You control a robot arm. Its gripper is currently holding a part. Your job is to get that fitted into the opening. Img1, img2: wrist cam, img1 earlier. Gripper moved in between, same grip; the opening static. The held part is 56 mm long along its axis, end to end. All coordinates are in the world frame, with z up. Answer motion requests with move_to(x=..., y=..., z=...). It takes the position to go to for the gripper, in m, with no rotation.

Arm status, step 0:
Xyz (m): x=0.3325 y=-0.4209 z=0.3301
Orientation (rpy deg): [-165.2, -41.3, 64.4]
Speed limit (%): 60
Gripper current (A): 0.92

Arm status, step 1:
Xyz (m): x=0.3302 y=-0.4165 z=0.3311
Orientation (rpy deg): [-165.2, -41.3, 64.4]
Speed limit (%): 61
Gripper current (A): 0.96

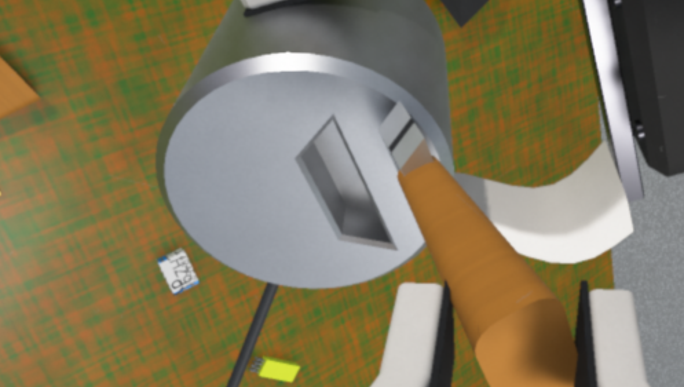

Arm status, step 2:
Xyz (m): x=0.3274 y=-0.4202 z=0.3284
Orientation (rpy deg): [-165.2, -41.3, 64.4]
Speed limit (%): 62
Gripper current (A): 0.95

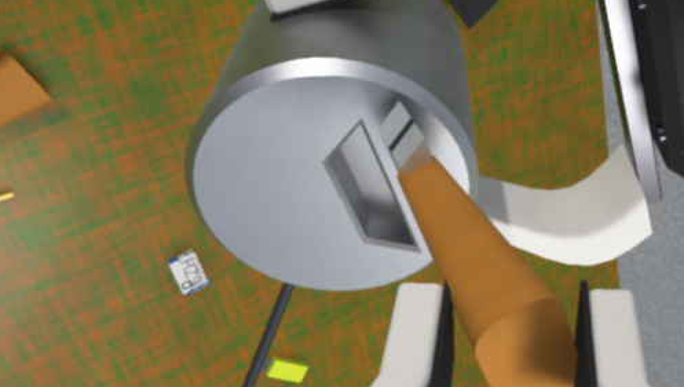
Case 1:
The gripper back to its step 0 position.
move_to(x=0.3325, y=-0.4209, z=0.3301)

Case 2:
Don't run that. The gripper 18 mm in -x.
move_to(x=0.3094, y=-0.4202, z=0.3284)

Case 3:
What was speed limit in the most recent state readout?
62%
